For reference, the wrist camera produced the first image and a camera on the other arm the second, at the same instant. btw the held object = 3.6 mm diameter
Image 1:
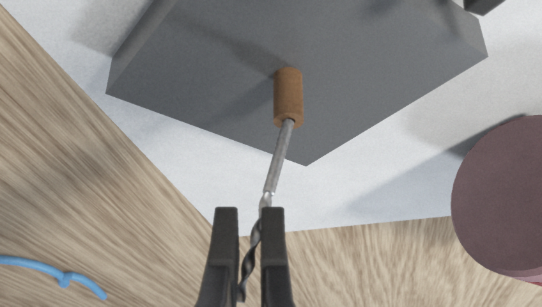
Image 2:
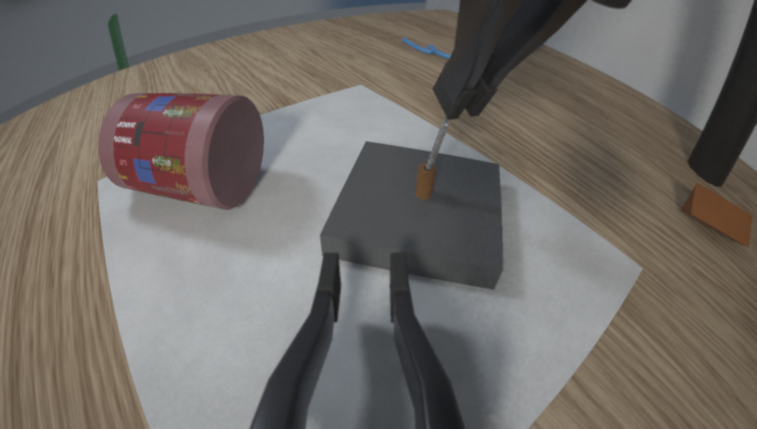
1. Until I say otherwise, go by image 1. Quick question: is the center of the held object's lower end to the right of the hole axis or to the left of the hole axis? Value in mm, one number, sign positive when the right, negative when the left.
0.0
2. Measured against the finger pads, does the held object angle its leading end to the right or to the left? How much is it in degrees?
14.2 degrees right
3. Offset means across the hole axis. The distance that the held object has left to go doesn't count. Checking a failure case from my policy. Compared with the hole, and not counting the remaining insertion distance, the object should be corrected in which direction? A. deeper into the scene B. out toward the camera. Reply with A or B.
A
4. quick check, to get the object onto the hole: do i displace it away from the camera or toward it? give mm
away from the camera, 0.9 mm
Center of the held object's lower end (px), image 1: (288, 121)
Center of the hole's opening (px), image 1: (288, 121)
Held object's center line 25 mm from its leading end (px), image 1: (268, 194)
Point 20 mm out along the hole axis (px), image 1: (289, 180)
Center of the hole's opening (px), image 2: (427, 167)
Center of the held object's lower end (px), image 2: (428, 168)
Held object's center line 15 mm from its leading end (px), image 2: (438, 142)
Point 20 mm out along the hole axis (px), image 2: (432, 134)
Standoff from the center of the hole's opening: 0.5 mm
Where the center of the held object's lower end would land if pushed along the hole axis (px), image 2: (428, 169)
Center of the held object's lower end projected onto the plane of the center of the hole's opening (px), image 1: (288, 119)
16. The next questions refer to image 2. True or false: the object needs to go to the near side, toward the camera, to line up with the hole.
False
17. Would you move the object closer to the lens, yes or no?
No
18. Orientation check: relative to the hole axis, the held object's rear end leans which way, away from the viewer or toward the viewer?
Away
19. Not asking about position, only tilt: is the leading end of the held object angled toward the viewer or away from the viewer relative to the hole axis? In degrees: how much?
8.6 degrees toward
